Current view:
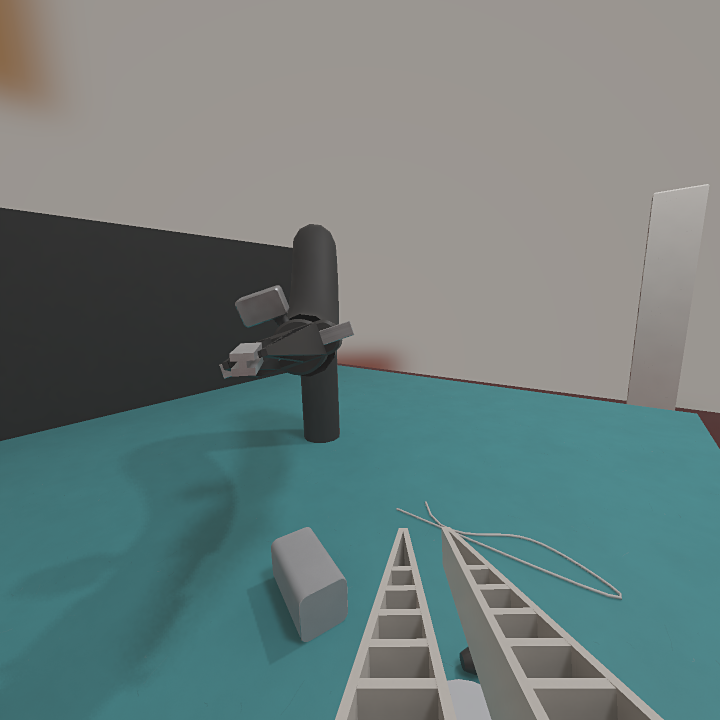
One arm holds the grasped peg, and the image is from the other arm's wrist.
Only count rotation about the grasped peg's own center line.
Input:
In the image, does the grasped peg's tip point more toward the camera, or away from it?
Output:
toward
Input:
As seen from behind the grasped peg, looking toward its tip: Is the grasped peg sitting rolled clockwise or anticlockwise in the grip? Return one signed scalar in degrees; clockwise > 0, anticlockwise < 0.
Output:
-17.4
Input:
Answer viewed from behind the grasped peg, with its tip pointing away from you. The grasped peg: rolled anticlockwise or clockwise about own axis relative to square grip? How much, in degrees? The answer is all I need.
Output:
17.4° anticlockwise
